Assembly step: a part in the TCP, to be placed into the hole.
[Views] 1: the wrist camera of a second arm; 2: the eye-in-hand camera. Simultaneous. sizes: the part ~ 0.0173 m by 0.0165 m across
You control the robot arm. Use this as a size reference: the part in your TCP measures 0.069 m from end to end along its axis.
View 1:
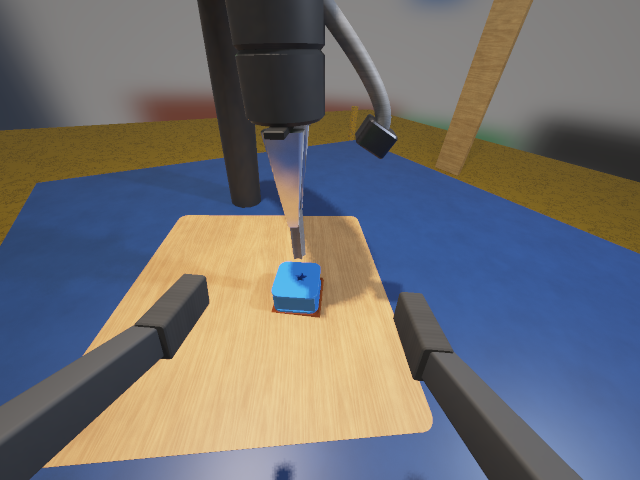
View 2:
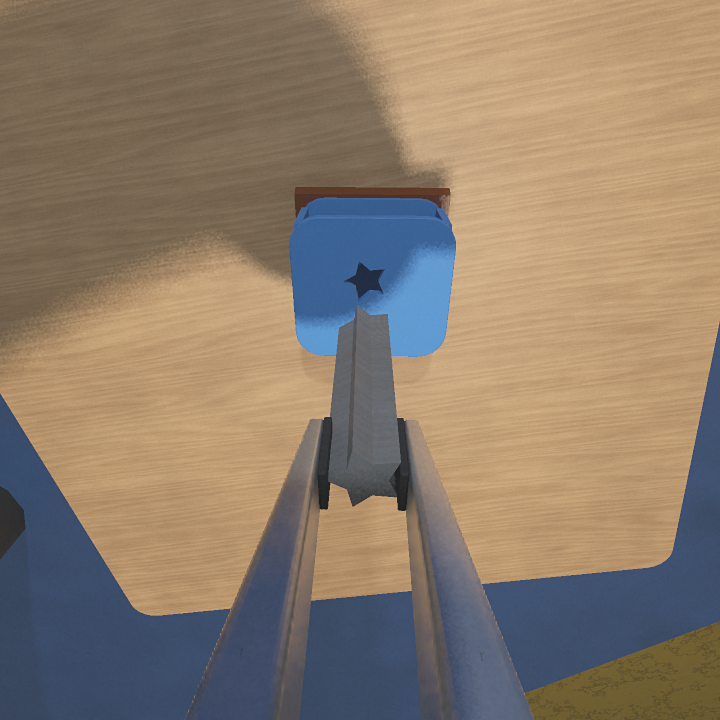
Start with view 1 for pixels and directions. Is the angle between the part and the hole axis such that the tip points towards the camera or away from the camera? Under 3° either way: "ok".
ok
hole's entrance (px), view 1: [300, 277]
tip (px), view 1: [299, 255]
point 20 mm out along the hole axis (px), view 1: [300, 266]
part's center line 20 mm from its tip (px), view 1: [297, 243]
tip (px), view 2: [365, 327]
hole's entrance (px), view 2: [365, 281]
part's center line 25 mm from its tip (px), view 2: [365, 367]
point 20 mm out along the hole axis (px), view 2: [365, 302]
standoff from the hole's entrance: 40.4 mm
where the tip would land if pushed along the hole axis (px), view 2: [365, 282]
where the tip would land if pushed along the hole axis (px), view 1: [300, 277]

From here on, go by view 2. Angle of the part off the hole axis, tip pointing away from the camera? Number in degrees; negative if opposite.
-1
